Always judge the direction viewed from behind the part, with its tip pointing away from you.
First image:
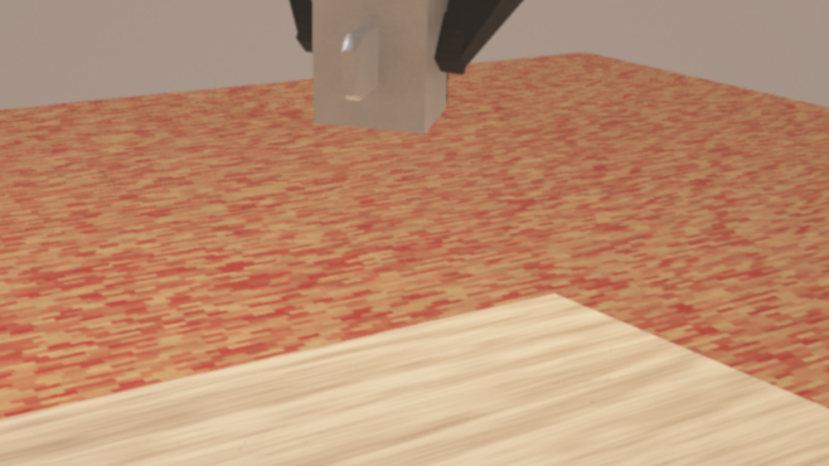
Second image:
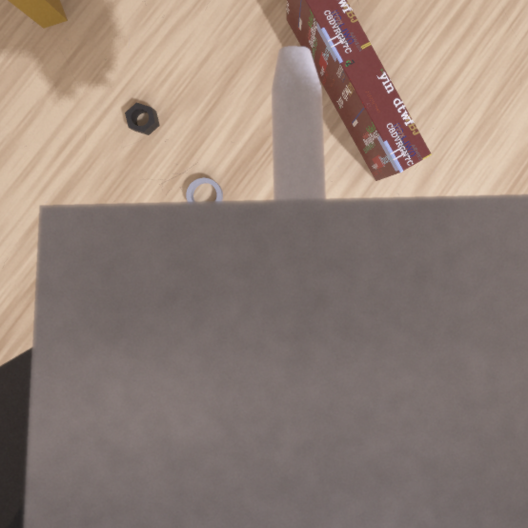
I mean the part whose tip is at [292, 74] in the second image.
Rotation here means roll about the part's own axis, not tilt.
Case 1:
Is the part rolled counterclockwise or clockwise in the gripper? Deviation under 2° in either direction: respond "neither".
Clockwise

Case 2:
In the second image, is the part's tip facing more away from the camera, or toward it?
Away
